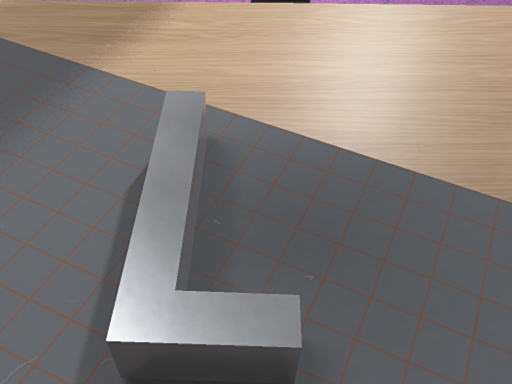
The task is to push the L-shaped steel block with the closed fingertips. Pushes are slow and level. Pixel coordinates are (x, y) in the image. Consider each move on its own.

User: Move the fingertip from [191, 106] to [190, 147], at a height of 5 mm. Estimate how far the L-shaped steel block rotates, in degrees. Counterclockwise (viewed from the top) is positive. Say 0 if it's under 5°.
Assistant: 0

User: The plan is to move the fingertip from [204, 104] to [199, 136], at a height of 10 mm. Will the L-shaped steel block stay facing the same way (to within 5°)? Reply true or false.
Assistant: true

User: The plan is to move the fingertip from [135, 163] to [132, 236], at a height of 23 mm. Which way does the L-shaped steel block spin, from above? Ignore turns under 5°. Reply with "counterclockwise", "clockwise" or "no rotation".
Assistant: no rotation

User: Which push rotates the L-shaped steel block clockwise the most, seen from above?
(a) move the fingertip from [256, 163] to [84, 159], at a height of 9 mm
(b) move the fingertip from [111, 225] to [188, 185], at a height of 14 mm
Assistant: (b)

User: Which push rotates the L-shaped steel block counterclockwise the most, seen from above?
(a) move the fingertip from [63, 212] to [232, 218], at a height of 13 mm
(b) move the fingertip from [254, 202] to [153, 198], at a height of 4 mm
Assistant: (b)
